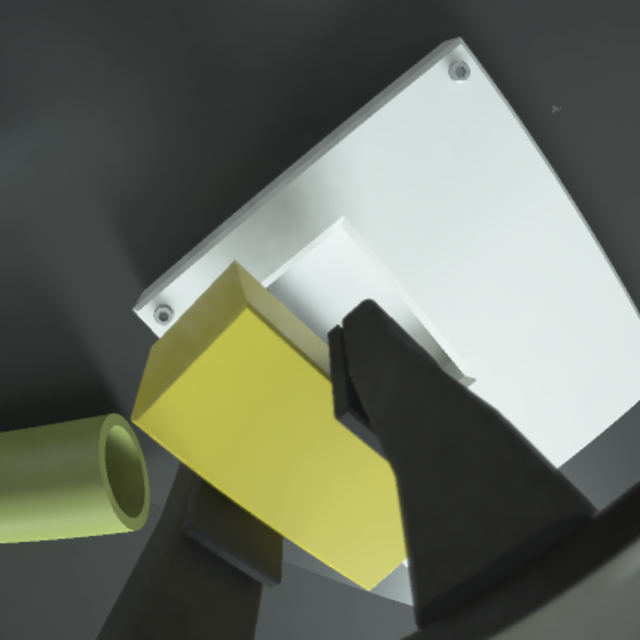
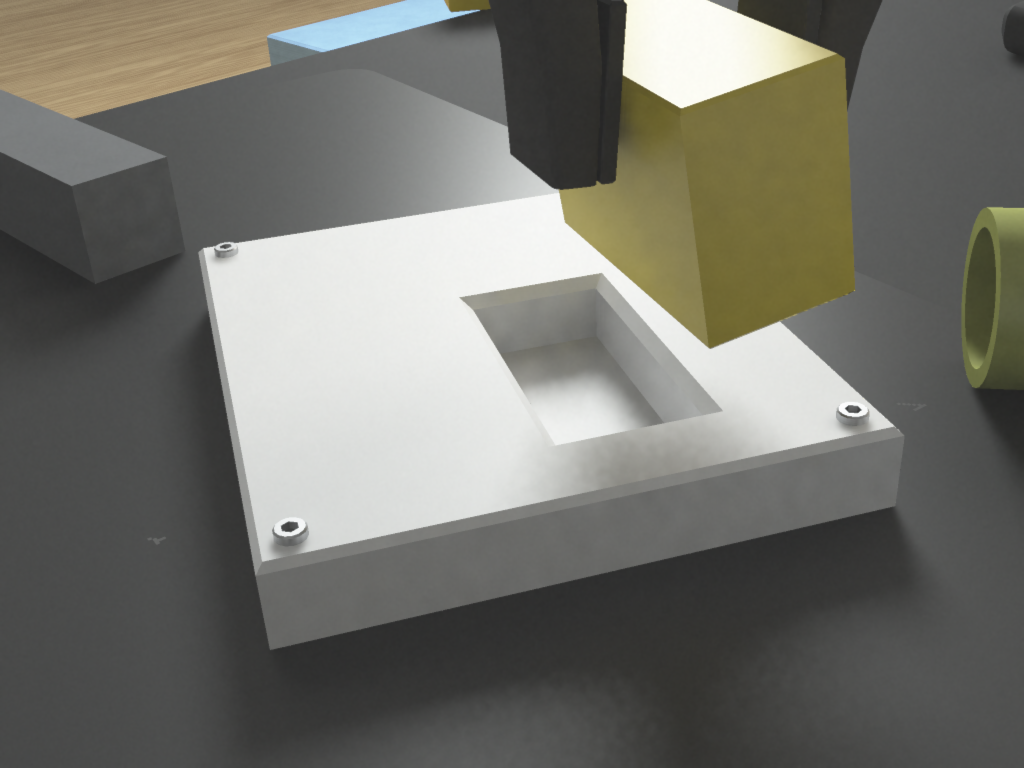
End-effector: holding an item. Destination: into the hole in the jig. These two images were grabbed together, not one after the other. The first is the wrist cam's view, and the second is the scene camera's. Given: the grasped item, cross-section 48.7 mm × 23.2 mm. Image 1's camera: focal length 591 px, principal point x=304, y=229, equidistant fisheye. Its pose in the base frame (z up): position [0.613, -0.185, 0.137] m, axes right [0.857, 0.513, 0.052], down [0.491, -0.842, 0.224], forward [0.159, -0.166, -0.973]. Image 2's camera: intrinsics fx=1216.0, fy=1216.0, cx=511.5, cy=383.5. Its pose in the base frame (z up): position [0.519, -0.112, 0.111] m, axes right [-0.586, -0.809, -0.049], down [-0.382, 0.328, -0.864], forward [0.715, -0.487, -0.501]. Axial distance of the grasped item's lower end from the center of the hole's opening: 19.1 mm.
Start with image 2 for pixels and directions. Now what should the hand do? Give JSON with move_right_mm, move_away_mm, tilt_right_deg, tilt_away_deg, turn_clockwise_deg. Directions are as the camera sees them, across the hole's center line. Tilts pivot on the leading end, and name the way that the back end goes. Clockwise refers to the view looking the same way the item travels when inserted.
{"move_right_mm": -18.8, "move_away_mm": 5.6, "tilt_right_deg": 8, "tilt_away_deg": 4, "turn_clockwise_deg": 5}
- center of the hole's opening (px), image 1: x=368, y=341
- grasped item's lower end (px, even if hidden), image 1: x=284, y=384
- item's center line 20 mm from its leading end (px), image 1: x=300, y=427
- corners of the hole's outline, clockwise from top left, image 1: x=258, y=296, x=342, y=228, x=467, y=379, x=390, y=437
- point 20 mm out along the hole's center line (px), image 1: x=384, y=381
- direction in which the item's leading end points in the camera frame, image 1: [-0.16, -0.11, 0.98]
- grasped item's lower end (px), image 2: x=696, y=256
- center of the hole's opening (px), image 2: x=578, y=348
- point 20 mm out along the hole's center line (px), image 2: x=575, y=238
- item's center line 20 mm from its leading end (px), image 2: x=681, y=136
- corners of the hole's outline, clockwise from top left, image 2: x=472, y=300, x=595, y=278, x=705, y=407, x=557, y=437
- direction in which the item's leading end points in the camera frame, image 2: [0.19, 0.81, 0.55]
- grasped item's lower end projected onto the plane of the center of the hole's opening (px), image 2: x=693, y=365
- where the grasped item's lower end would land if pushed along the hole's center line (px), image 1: x=282, y=345

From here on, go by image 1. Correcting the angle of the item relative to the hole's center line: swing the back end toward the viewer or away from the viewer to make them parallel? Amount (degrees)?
5° away

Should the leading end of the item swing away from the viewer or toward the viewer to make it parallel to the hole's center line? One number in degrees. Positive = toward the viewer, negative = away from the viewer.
+5

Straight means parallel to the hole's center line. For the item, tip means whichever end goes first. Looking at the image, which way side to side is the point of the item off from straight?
Left

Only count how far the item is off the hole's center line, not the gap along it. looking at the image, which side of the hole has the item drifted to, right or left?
left

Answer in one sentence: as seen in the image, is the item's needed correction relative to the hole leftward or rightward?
Its needed correction is rightward.
